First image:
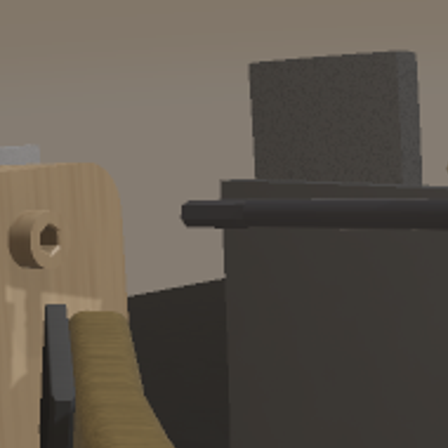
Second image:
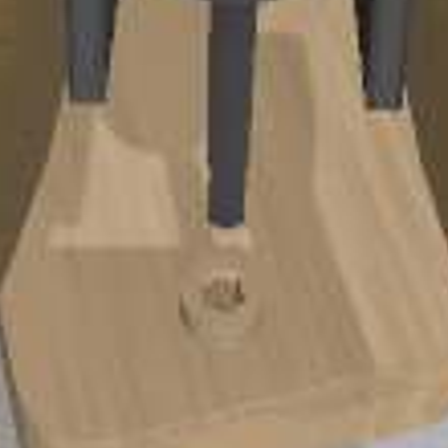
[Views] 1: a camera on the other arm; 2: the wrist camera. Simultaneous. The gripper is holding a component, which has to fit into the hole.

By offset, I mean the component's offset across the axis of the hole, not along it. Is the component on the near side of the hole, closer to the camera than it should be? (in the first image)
No

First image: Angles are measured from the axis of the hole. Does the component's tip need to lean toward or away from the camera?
It needs to lean away from the camera.

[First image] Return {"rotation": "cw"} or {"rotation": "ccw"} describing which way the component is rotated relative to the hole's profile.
{"rotation": "cw"}

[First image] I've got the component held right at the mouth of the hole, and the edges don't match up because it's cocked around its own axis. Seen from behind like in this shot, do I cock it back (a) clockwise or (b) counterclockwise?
b

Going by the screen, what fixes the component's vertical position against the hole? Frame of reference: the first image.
Bring it lower

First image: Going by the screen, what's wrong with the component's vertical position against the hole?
It's high

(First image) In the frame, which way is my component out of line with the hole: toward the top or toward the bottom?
top
